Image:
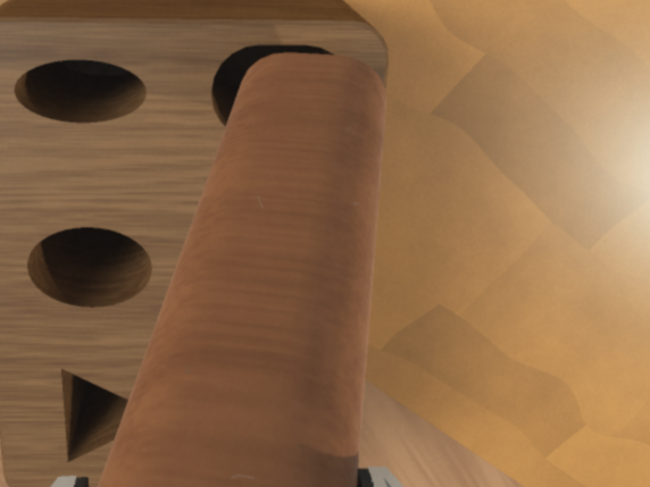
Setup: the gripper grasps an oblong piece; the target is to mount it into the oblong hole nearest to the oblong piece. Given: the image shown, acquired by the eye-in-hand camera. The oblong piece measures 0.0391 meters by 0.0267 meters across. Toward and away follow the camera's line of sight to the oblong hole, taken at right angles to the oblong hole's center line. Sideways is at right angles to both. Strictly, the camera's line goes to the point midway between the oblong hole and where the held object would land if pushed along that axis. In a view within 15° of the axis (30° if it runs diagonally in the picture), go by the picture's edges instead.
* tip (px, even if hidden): (312, 97)
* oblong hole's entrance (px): (281, 93)
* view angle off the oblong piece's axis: 31.3 degrees
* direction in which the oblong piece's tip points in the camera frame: [0.20, -0.61, 0.76]
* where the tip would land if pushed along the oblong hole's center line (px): (306, 84)

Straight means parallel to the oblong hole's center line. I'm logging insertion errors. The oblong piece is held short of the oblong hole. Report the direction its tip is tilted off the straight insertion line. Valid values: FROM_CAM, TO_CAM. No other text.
TO_CAM

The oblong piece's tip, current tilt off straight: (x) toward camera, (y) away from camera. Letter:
x

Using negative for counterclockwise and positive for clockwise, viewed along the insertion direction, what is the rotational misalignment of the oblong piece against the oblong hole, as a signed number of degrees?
-2.2°

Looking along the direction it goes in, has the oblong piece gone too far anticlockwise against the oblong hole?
Yes

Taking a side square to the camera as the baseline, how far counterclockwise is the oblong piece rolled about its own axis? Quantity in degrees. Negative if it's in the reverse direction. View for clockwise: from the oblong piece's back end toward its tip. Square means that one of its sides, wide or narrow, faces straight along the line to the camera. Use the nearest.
9.1

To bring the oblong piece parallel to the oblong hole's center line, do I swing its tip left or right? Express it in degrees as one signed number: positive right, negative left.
-18.4

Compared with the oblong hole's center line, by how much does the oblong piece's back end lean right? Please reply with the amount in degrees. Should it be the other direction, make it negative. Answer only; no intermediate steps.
-18.4
